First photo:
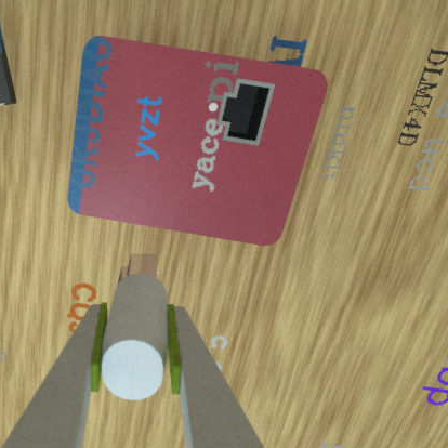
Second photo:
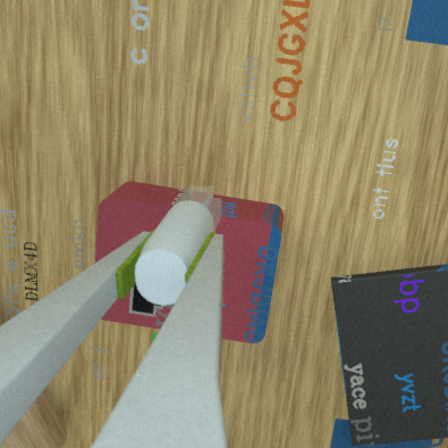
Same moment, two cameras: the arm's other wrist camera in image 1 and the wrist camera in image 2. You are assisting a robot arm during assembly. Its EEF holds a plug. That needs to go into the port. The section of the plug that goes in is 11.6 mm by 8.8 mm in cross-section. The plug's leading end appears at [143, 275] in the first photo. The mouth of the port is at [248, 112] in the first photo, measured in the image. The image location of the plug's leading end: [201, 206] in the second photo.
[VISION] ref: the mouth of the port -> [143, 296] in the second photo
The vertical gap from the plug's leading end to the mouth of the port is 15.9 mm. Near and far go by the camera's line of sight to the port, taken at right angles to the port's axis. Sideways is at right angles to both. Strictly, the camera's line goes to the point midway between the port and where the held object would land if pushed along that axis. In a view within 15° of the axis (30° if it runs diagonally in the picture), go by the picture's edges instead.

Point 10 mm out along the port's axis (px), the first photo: [255, 116]
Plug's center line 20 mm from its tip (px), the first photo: [139, 310]
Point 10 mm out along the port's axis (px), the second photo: [134, 311]
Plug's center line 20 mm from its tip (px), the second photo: [186, 233]
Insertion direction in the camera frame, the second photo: [0.03, -0.29, 0.96]
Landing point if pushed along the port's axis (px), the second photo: [211, 189]
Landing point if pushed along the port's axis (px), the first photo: [145, 253]

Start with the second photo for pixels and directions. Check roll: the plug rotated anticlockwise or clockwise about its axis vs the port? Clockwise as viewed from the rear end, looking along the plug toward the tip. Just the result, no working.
Anticlockwise

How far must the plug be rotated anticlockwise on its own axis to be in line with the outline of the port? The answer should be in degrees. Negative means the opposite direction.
-8

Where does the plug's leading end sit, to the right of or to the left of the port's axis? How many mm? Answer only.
1 mm right

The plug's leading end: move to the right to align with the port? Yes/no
No

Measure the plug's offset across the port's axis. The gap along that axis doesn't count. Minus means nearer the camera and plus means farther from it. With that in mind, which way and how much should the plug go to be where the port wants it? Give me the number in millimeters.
+44 mm

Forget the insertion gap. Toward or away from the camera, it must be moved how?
Away from the camera

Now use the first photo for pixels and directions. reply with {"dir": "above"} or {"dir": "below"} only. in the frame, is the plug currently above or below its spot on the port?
{"dir": "below"}

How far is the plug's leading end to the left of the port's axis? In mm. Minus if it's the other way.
+24
